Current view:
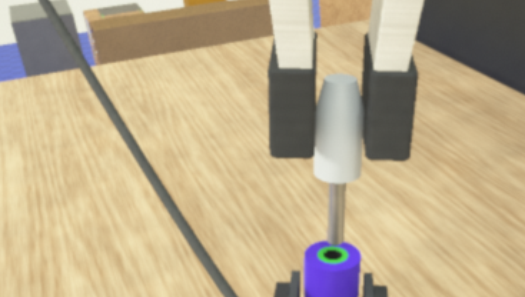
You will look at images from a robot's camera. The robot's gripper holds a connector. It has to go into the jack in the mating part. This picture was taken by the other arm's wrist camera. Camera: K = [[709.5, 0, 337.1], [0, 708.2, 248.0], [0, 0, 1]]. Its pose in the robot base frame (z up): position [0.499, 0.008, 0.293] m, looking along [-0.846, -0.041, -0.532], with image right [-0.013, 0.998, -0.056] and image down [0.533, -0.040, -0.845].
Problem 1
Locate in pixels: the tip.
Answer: (335, 242)

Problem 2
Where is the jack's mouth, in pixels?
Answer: (332, 254)

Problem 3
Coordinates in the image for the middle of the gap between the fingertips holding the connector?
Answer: (338, 133)

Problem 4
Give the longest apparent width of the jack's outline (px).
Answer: 19 px

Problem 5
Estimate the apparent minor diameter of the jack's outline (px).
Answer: 10 px

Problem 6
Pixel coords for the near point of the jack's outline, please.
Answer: (332, 260)

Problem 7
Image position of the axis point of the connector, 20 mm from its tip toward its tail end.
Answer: (337, 164)

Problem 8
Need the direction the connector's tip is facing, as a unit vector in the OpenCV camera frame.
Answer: [-0.03, 0.86, 0.51]

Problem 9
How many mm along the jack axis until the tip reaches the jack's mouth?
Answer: 5.7 mm

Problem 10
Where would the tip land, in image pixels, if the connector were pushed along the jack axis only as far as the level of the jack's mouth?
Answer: (334, 262)

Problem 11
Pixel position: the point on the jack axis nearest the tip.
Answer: (333, 235)

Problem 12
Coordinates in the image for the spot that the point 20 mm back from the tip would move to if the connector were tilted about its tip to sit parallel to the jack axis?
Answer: (338, 166)

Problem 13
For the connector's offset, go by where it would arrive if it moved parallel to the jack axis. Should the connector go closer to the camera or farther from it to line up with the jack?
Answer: Farther

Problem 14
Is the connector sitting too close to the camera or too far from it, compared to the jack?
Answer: Too close

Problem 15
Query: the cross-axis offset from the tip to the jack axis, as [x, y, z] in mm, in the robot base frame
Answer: [-3.3, -0.5, 0.1]

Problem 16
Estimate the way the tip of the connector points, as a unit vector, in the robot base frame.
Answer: [0.03, -0.09, -1.00]

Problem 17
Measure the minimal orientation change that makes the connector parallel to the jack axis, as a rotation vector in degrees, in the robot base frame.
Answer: [0, 2, 0]

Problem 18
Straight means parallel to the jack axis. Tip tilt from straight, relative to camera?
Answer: 1.9° toward the camera.

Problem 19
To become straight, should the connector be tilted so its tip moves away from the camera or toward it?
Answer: It should be tilted so its tip moves away from the camera.

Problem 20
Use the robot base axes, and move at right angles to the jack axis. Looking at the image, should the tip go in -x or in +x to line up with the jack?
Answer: -x

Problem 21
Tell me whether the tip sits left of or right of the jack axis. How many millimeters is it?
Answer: Right, 0.5 mm
